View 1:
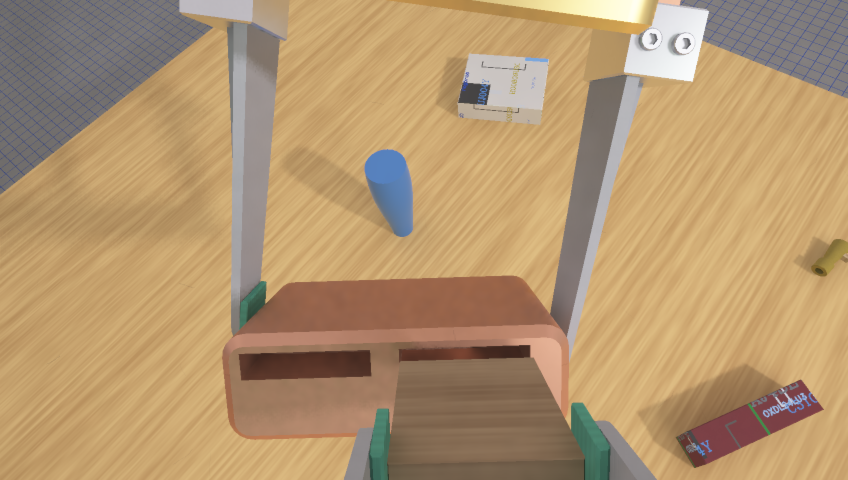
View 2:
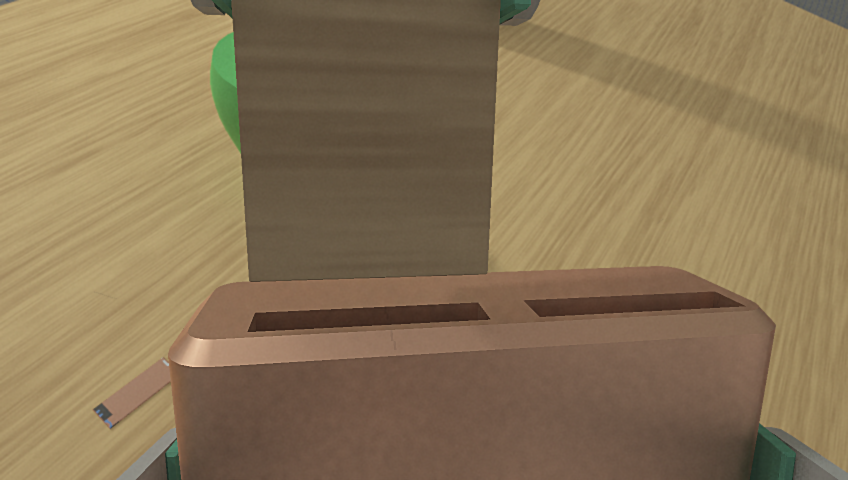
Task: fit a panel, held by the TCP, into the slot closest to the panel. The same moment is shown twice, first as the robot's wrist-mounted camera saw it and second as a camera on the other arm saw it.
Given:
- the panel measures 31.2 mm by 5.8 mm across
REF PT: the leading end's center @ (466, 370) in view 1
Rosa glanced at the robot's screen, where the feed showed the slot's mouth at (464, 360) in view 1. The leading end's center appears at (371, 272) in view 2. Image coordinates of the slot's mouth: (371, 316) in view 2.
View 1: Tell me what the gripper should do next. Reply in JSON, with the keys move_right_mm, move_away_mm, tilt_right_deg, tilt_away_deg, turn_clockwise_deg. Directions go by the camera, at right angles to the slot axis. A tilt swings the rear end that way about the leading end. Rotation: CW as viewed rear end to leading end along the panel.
{"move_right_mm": 0.0, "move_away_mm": 0.1, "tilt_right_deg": 0, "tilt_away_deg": 1, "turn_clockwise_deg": 0}
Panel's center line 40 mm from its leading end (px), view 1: (484, 470)
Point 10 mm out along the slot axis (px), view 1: (468, 377)
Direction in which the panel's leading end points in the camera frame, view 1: [0.01, -0.16, 0.99]
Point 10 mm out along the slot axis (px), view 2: (370, 246)
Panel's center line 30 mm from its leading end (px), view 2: (369, 38)
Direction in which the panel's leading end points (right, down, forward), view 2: [-0.02, 0.97, 0.24]
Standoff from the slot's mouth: 6 mm
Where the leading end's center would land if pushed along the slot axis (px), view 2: (371, 316)
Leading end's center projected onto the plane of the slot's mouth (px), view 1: (464, 360)
